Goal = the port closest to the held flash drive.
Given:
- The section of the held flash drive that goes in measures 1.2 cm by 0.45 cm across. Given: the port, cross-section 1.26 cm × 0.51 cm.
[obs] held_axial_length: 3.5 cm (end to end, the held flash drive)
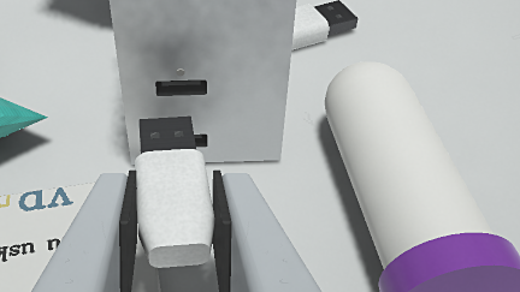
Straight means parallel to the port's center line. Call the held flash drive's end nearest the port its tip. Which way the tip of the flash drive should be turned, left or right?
It should be turned to the right.
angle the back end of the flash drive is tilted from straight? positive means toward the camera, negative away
+2°
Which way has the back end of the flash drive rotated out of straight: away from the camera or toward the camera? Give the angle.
Toward the camera, 2°
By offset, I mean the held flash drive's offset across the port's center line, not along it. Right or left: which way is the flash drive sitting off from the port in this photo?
left
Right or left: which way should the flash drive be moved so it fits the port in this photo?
right
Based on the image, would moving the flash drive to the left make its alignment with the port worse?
Yes
